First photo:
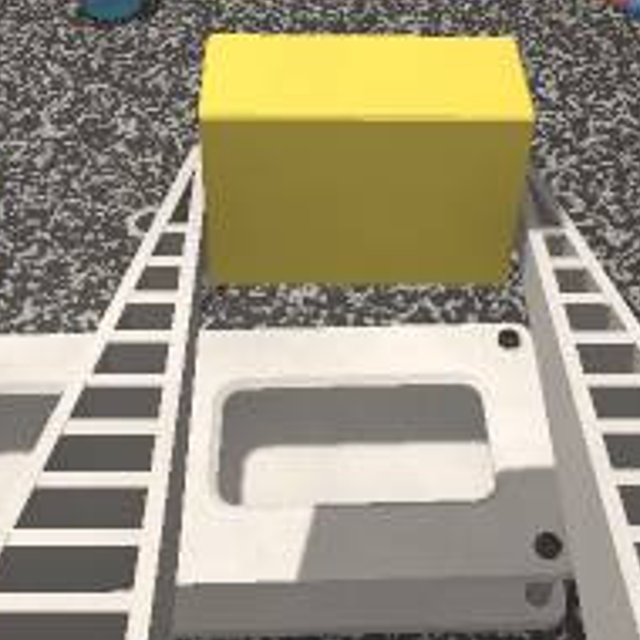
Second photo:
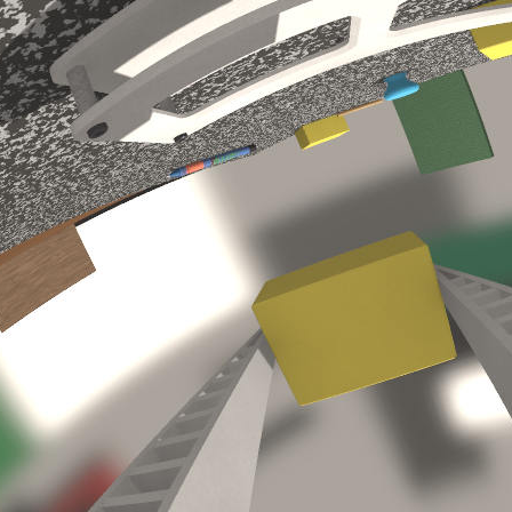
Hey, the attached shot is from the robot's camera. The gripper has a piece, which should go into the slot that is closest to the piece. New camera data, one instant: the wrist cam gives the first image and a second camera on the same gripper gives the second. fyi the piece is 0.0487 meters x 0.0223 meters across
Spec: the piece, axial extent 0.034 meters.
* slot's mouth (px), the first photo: [354, 437]
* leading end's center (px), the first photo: [356, 240]
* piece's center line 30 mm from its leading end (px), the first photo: [364, 96]
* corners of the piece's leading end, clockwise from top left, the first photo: [220, 199], [487, 201], [503, 285], [213, 284]
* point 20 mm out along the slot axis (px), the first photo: [354, 374]
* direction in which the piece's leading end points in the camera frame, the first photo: [-0.03, 0.76, 0.65]
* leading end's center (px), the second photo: [336, 264]
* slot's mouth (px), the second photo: [255, 72]
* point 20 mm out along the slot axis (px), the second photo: [283, 134]
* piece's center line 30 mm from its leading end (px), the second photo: [370, 354]
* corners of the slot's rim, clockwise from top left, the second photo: [144, 114], [354, 15], [350, 49], [187, 123]
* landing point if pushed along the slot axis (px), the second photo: [251, 70]
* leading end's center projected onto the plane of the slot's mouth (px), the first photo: [356, 451]

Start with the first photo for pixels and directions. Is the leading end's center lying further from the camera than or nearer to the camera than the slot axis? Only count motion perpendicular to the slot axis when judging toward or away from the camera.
nearer

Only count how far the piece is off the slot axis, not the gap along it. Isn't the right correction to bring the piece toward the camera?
No

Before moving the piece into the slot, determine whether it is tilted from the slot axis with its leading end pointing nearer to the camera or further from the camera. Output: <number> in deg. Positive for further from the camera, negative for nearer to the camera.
0

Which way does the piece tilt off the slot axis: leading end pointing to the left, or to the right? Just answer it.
left

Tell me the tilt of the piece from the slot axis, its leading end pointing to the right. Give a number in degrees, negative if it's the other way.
-2

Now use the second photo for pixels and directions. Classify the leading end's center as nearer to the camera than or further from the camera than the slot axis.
nearer

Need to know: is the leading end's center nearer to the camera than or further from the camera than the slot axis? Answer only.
nearer
